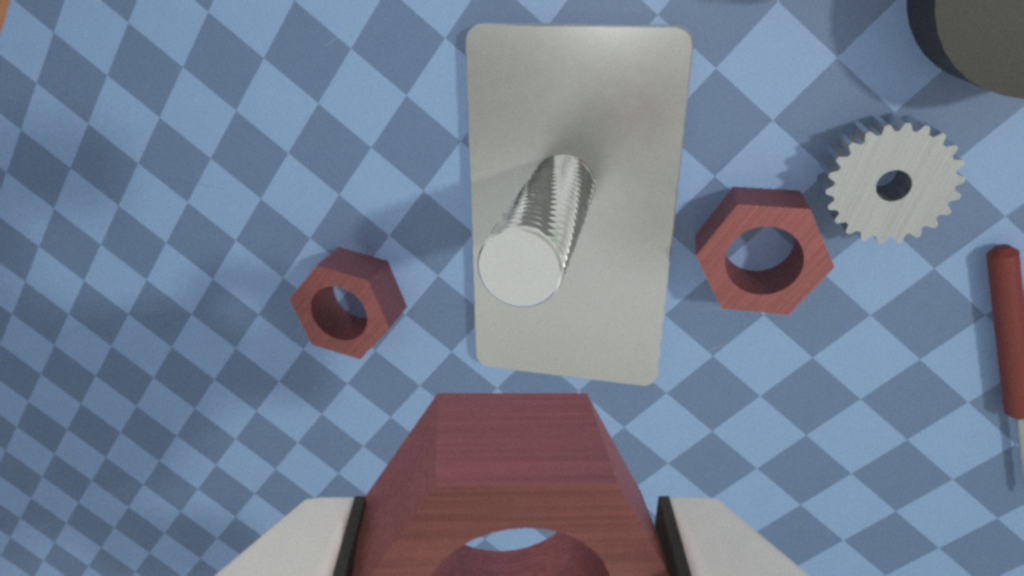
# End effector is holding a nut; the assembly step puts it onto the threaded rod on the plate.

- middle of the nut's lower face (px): x=505, y=492
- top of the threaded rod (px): x=518, y=269
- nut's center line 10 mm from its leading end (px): x=512, y=550
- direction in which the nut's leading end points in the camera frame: [-0.09, -0.42, 0.90]
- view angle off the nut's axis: 42.1°
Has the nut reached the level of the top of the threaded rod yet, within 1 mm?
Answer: no
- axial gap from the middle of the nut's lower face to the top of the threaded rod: 6.38 cm
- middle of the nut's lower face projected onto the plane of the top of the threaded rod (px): x=573, y=288
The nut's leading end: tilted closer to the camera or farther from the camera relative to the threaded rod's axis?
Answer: farther
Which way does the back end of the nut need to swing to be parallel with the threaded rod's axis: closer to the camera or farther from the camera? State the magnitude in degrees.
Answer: 7.5° farther
